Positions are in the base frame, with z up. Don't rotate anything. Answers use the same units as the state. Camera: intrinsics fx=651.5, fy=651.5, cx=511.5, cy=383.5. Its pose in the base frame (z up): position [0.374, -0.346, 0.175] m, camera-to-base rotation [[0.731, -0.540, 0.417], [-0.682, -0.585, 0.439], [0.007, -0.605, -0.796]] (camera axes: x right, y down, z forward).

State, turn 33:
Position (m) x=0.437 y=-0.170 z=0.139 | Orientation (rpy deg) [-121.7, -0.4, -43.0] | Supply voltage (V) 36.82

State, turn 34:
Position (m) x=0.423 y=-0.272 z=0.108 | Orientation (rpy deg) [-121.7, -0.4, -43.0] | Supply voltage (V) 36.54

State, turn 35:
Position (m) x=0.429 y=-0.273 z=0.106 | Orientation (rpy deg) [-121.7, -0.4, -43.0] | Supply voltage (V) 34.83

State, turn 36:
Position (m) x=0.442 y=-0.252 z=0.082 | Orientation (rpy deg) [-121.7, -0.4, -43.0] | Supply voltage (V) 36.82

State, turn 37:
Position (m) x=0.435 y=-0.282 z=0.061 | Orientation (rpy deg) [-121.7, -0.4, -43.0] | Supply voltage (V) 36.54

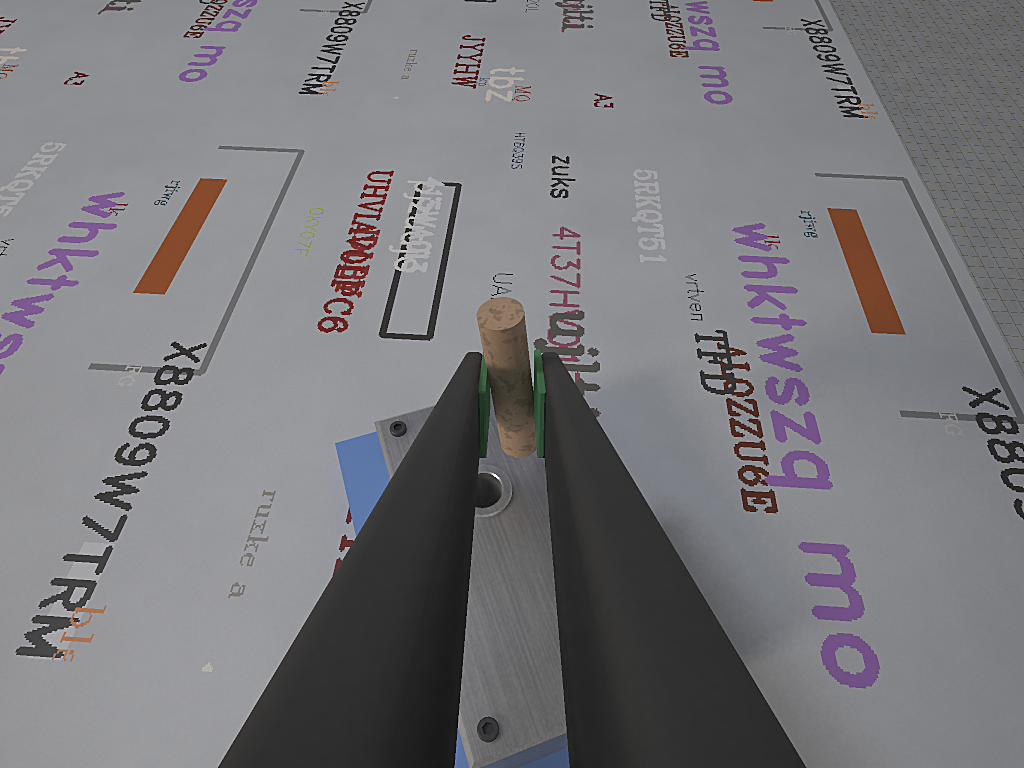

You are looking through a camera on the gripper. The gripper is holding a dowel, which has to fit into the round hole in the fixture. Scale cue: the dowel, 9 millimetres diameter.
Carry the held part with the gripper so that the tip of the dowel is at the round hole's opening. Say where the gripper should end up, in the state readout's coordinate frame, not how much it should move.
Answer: x=0.425 y=-0.280 z=0.048
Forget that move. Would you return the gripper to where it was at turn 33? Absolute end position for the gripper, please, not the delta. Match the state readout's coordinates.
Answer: x=0.437 y=-0.170 z=0.139
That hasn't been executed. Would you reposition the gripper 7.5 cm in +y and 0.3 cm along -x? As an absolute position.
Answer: x=0.432 y=-0.207 z=0.061
